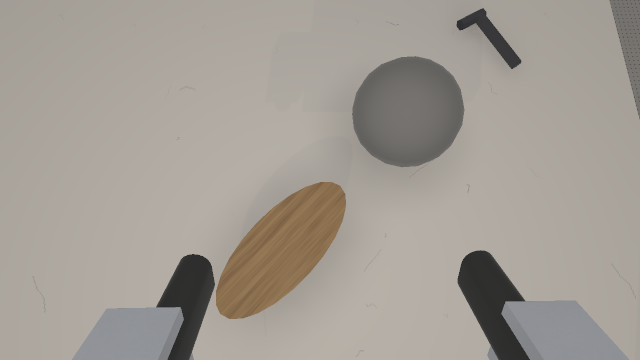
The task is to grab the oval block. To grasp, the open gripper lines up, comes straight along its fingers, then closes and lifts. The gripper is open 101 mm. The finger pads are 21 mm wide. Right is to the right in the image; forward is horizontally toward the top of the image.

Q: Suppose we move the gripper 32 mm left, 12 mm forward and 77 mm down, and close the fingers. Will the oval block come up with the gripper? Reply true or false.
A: true

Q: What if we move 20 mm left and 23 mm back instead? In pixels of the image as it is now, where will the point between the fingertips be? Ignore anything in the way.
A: (287, 332)

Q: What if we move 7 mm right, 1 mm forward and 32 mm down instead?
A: (346, 267)

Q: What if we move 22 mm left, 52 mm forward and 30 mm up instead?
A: (279, 124)

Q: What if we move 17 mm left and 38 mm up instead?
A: (291, 275)

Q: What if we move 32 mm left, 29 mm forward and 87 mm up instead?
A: (191, 122)

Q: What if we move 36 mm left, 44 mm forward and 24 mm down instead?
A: (263, 180)

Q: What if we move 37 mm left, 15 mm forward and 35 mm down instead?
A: (260, 238)

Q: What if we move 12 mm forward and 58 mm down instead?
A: (330, 246)
